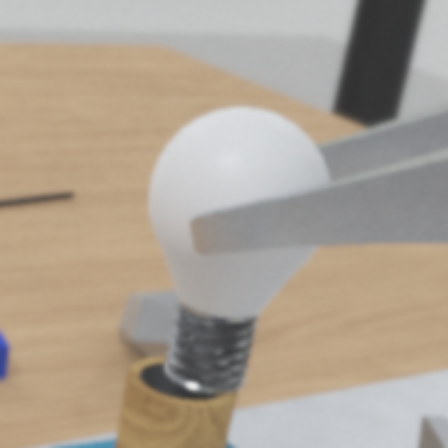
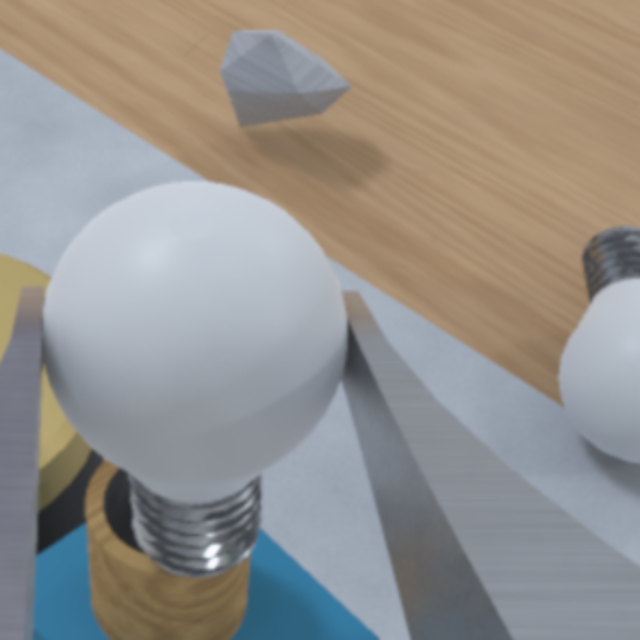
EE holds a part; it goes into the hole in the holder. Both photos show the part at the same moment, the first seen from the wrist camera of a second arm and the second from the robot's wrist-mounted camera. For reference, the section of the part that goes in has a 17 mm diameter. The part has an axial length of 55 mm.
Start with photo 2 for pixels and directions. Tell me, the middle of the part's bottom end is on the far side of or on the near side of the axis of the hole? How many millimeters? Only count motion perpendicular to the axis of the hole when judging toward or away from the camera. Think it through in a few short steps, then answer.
Photo 2: leading end at (196, 525), hole at (169, 502)
Photo 1: leading end at (204, 376), hole at (182, 381)
Let g be the gap along the axis, d the offset away from photo 2's camera, and s the offset to the right in photo 2
s ≈ 3.7 mm
In photo 2 it looks -2.9 mm out along the axis: 0.58 g + 0.81 d - 0.01 s = -2.9
In photo 1 it looks 1.7 mm out along the axis: 0.92 g + 0.03 d + 0.4 s = 1.7
Solving: g = 0.4 mm, d = -3.8 mm
So: 3.8 mm to the near side
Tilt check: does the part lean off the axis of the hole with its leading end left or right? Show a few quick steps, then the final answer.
Leading end at (196, 525)
50 mm back along its center line: (191, 256)
If it were straight, that would be at (204, 255)
The difference has a component of 13.2 px left
At about 9.39 px/mm, that's 13.2 / 9.39 = 1.4 mm
Its top leans asin(1.4 / 50) = 2° that way, so its leading end points right
So: Right
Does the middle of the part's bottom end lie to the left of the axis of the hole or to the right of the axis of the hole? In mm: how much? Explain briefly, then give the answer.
Leading end at (196, 525), hole at (169, 502)
Gap along the axis ≈ 0.4 mm
Pushed straight in, it lands at (196, 527)
Its miss has a component of 27.8 px right
Scale that way ≈ 7.59 px/mm
Offset = 27.8 / 7.59 = 3.7 mm
So: 3.7 mm right
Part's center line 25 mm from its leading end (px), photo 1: (227, 262)
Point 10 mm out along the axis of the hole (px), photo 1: (191, 335)
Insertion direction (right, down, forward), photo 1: [-0.14, 0.89, 0.43]
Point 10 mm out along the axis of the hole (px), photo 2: (169, 456)
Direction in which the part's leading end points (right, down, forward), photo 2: [0.07, 0.70, 0.71]
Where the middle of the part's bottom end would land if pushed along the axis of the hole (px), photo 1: (203, 378)
